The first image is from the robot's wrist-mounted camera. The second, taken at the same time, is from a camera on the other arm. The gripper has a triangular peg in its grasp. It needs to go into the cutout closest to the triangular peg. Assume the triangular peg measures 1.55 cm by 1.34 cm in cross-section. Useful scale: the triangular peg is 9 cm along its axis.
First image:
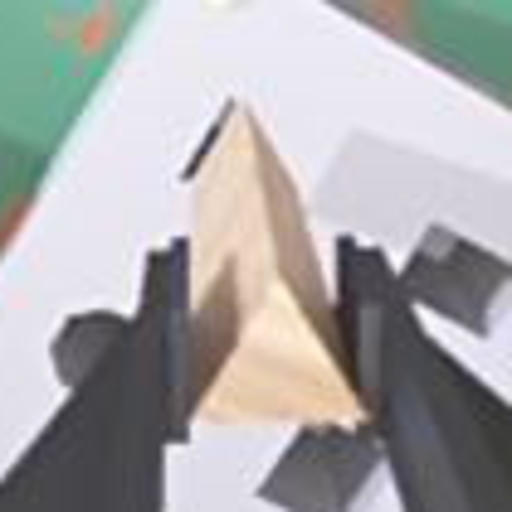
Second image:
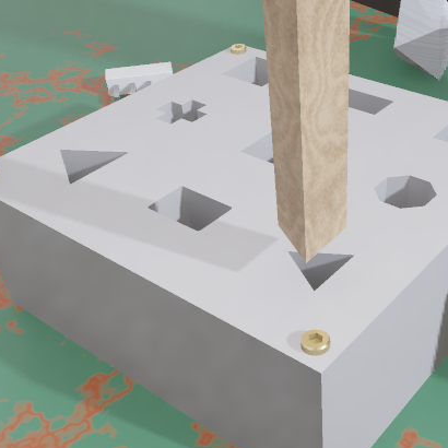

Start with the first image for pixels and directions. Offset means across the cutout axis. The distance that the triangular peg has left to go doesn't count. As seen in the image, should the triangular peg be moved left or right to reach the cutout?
Left
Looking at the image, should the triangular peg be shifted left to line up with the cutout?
Yes
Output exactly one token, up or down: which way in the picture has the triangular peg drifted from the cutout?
up
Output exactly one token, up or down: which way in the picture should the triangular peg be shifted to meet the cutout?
down
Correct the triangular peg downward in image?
Yes
